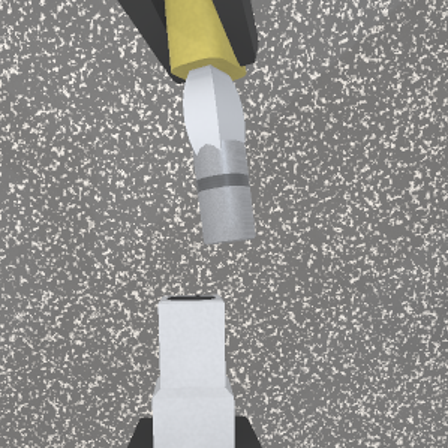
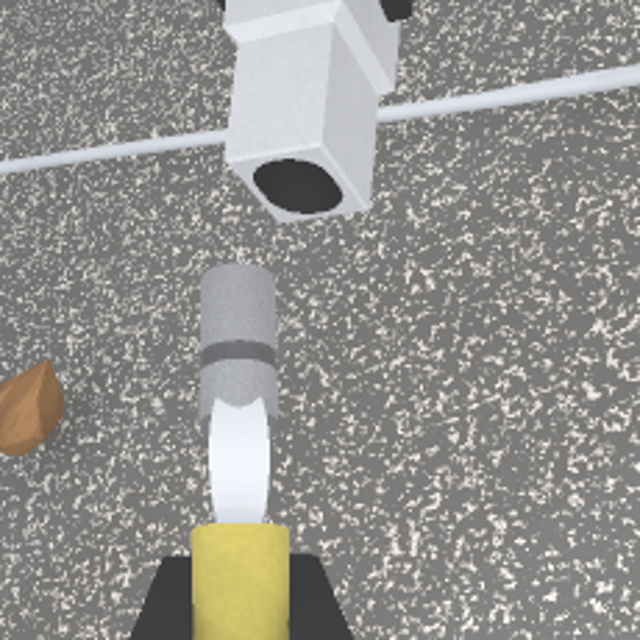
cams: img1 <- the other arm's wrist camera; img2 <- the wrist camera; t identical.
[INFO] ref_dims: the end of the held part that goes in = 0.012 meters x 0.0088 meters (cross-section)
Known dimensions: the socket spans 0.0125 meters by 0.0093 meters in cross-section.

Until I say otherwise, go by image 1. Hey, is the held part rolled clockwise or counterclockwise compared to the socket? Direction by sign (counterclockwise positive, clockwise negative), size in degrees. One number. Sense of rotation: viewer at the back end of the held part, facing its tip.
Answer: -26
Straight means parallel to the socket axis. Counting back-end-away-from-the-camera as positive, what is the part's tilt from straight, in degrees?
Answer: 2 degrees
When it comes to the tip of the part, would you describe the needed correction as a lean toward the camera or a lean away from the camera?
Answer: Away
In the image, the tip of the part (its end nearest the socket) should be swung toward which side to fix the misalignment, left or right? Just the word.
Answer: left
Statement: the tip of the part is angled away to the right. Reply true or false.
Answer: true
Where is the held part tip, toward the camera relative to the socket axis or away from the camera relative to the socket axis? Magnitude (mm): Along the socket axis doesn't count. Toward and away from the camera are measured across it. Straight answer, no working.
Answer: away, 2.6 mm
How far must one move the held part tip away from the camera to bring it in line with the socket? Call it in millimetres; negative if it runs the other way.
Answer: -2.6
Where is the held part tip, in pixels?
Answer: (230, 241)
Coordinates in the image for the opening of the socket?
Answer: (191, 297)
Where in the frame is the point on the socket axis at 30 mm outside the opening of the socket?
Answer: (188, 136)
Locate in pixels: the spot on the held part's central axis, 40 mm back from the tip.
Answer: (204, 25)
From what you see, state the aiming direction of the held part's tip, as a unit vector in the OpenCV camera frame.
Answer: [0.13, 0.98, 0.13]
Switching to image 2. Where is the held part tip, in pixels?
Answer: (237, 285)
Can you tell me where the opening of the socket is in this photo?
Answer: (298, 187)
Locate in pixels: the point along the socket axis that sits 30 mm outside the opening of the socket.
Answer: (273, 429)
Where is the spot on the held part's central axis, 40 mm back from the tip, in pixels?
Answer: (240, 620)
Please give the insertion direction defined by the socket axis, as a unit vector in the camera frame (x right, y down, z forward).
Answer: [0.12, -0.94, 0.32]
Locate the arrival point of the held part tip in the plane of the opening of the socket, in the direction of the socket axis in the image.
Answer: (246, 206)
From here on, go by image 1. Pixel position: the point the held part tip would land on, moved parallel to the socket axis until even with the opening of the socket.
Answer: (230, 296)
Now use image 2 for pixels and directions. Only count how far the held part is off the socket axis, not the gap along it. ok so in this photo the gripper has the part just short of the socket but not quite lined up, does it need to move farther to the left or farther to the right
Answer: farther to the right
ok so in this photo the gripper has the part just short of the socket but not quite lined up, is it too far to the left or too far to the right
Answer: too far to the left
